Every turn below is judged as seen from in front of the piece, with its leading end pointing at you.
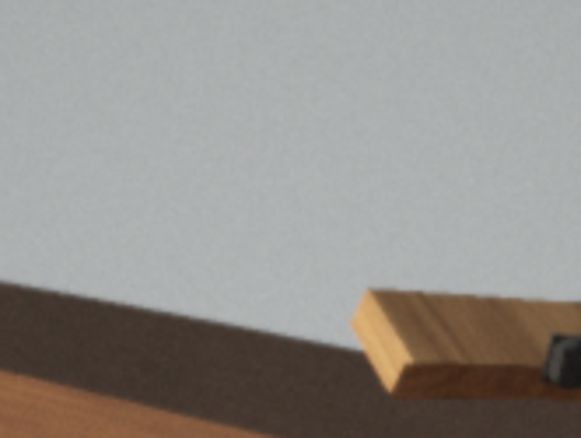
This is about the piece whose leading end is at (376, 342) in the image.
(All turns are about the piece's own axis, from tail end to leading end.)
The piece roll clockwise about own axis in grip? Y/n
yes
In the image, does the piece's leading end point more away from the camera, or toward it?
toward
